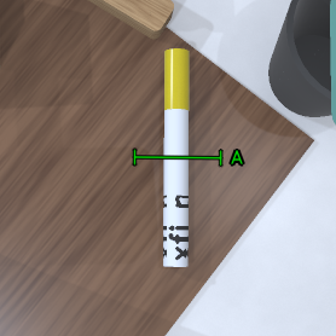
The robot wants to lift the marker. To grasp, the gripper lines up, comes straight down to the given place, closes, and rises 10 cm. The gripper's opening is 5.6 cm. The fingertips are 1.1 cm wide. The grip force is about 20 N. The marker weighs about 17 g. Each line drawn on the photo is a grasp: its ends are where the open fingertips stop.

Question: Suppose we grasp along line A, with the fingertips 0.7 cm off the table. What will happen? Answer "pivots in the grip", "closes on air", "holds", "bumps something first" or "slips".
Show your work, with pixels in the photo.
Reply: Open fingertips: (134, 157) and (220, 157)
Way in: clear.
The fingers overlap it by 0.9 cm from their tips.
Width at the pads: 1.5 cm
Once gripped, the pads press on it head-on.
Weight: about 17 g
Center of mass: (176, 156), 0.1 cm horizontally from the middle of where it's gripped
The pads can hold that.
Answer: holds
